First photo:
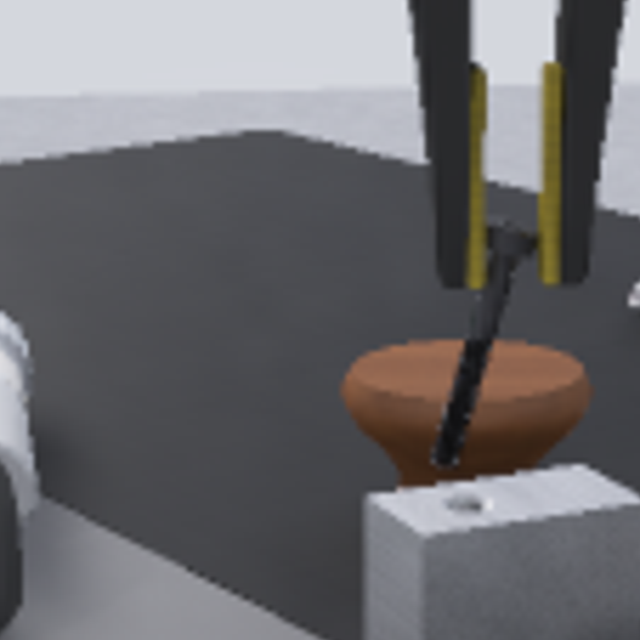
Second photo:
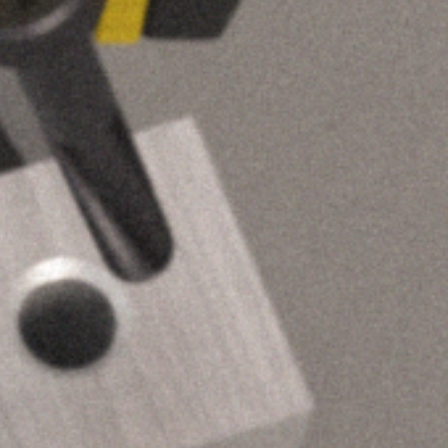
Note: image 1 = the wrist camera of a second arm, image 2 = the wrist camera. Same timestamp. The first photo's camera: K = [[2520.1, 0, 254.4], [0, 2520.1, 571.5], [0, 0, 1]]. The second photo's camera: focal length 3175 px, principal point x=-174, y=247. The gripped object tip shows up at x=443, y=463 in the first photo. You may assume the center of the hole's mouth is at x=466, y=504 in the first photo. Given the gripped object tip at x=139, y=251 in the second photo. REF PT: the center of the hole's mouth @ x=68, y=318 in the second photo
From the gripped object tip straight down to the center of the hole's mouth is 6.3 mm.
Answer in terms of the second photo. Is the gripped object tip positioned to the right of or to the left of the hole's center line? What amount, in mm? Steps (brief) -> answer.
Leading end at x=139, y=251, hole at x=68, y=318
Gap along the axis ≈ 6.3 mm
Pushed straight in, it lands at x=127, y=295
Its miss has a component of 53.1 px to the right
Scale that way ≈ 18.38 px/mm
Offset = 53.1 / 18.38 = 2.9 mm
=> 2.9 mm right

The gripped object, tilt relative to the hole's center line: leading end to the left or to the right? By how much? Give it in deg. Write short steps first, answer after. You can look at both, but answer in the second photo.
Leading end at x=139, y=251
20 mm back along its center line: x=67, y=87
If it were straight, that would be at x=181, y=85
The difference has a component of 110.2 px to the left
At about 21.25 px/mm, that's 110.2 / 21.25 = 5.2 mm
Its tail end leans asin(5.2 / 20) = 15° that way, so its leading end points to the right
=> 15 deg right

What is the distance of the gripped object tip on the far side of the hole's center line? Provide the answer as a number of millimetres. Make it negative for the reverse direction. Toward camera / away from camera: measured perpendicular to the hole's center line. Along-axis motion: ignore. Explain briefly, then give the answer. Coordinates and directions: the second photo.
The second photo: leading end at x=139, y=251, hole at x=68, y=318
The first photo: leading end at x=443, y=463, hole at x=466, y=504
Let g be the gap along the axis, d the offset away from the second photo's camera, and s the offset to the right in the second photo
s ≈ 2.9 mm
In the second photo it looks 4.3 mm out along the axis: 0.38 g + 0.93 d - 0.02 s = 4.3
In the first photo it looks 5.4 mm out along the axis: 0.95 g - 0.31 d + 0.03 s = 5.4
Solving: g = 6.3 mm, d = 2.1 mm
=> 2.1
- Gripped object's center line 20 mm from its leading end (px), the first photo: x=485, y=321
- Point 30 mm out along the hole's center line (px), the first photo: x=468, y=285
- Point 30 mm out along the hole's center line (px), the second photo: x=119, y=75
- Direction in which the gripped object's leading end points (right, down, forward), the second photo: [0.26, 0.39, 0.89]
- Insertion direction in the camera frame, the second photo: [-0.01, 0.39, 0.92]
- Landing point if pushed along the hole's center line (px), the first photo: x=443, y=508
